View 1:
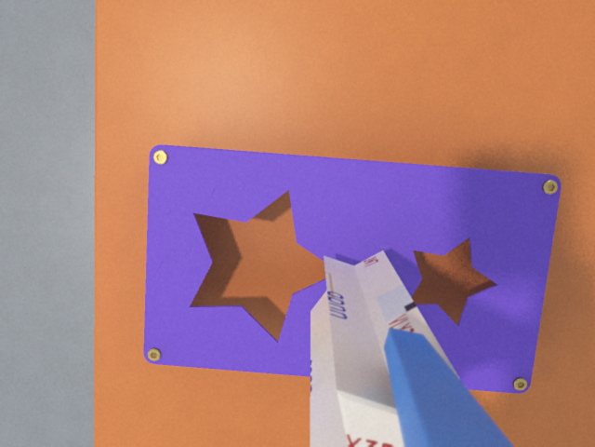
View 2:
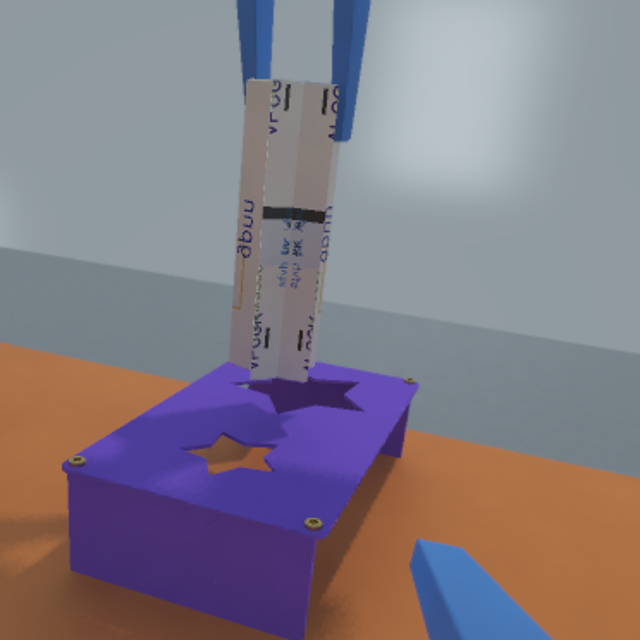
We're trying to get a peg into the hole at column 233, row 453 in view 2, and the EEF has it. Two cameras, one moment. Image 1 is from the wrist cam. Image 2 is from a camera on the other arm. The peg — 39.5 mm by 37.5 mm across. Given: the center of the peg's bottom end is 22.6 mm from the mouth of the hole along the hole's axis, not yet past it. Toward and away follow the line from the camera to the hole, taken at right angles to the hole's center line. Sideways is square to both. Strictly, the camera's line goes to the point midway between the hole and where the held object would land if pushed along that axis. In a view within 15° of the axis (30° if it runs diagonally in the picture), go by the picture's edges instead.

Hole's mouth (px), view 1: (449, 281)
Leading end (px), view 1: (356, 291)
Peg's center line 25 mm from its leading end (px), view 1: (362, 312)
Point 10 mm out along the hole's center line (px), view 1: (454, 287)
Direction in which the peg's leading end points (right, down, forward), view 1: [0.02, -0.16, 0.99]
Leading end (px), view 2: (273, 370)
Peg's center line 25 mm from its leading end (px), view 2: (278, 315)
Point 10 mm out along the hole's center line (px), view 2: (235, 430)
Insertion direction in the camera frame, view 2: [-0.09, 0.92, 0.39]
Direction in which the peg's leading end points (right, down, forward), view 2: [-0.09, 0.92, 0.39]
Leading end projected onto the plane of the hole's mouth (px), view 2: (269, 417)
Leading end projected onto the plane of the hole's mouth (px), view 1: (352, 276)
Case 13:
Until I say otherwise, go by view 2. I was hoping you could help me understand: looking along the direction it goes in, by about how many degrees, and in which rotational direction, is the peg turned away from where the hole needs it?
8° clockwise
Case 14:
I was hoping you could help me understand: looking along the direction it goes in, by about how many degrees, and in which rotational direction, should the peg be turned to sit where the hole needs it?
8° counterclockwise
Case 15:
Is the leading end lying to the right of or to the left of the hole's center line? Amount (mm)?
Right, 14 mm
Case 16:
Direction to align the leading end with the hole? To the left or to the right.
Left
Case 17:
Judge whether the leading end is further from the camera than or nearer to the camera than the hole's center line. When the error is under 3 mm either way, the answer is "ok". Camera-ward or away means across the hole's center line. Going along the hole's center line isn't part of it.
Further
